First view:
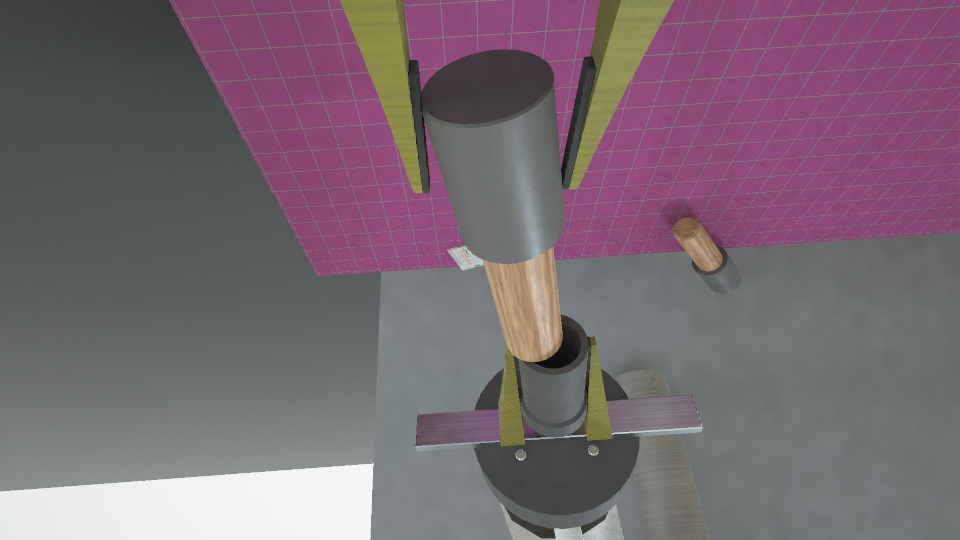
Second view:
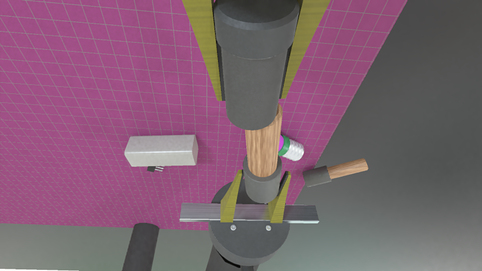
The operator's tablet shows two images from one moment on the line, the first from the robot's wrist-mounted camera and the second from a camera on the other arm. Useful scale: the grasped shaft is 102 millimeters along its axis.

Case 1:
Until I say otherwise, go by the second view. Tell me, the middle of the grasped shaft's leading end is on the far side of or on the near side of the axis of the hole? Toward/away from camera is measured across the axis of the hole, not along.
far side

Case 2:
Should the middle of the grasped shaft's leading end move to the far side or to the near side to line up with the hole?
near side

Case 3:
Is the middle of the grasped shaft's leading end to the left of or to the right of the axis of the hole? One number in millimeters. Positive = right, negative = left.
5.9

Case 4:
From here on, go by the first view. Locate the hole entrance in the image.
(552, 342)

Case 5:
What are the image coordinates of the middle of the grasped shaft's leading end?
(534, 339)

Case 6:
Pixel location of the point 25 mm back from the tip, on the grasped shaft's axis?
(526, 299)

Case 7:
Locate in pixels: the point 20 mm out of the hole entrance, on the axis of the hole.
(551, 311)

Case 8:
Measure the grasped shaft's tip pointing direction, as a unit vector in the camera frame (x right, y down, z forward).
[0.19, 0.63, 0.75]

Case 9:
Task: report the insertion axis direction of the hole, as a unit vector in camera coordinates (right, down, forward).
[0.13, 0.64, 0.76]

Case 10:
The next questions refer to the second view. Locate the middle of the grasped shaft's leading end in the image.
(262, 108)

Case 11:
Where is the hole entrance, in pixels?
(251, 110)

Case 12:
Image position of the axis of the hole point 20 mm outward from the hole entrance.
(250, 132)

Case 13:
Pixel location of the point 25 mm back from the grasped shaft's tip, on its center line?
(262, 136)

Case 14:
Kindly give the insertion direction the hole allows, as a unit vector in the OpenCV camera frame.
[-0.02, -0.57, -0.82]

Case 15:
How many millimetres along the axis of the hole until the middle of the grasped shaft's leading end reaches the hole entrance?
1.1 mm

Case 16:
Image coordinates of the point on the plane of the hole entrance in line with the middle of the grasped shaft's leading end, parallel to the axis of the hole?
(263, 107)

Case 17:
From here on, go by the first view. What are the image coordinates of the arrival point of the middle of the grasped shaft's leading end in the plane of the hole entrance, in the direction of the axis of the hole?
(534, 340)

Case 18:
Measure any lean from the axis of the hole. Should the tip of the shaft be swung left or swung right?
It should be swung left.

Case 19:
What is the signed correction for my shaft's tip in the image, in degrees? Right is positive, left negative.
-3.5°

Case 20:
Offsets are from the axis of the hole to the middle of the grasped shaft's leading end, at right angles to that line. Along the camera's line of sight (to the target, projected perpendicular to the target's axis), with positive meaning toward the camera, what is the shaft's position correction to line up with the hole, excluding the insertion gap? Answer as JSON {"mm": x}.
{"mm": 1.0}

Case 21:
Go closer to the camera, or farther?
Closer.
